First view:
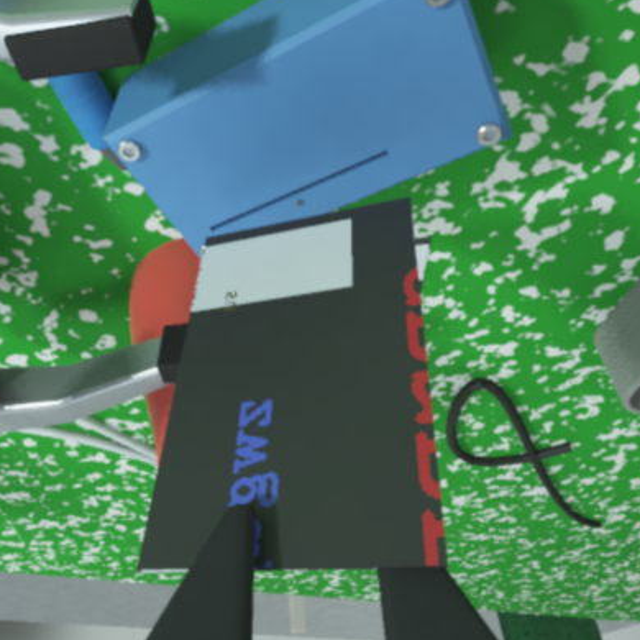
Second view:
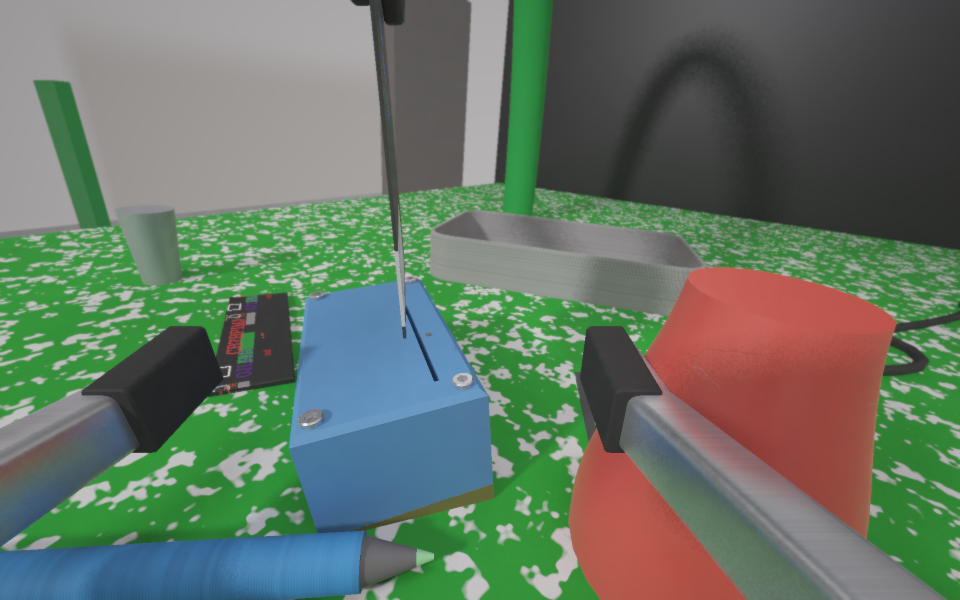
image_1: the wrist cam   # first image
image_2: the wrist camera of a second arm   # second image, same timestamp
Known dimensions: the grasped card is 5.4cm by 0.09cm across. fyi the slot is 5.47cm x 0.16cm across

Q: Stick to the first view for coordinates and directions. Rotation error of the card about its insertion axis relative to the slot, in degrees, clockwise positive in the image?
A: +9.5

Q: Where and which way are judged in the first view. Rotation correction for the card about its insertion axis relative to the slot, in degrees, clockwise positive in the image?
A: -9.5

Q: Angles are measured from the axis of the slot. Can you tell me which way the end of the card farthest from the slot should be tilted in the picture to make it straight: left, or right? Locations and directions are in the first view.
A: Right

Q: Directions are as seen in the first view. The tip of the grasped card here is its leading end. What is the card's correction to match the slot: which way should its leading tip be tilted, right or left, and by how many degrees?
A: Left, 4.6 degrees

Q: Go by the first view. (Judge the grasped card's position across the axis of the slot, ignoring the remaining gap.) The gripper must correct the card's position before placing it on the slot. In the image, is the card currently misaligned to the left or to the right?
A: To the right

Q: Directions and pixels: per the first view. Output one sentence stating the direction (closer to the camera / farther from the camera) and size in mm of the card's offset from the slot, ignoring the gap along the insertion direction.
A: The card is 3 mm closer to the camera.

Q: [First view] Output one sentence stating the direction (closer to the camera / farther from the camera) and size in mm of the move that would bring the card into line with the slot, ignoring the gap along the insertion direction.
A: Move it 3 mm farther from the camera.

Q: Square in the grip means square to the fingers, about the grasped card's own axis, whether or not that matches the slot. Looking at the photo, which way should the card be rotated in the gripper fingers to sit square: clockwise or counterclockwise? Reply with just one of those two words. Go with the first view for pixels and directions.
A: clockwise

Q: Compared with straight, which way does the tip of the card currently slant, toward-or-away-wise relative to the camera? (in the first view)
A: Toward the camera

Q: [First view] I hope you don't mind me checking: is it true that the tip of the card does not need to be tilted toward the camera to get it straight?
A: Yes

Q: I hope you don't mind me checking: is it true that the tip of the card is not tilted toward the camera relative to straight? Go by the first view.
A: No
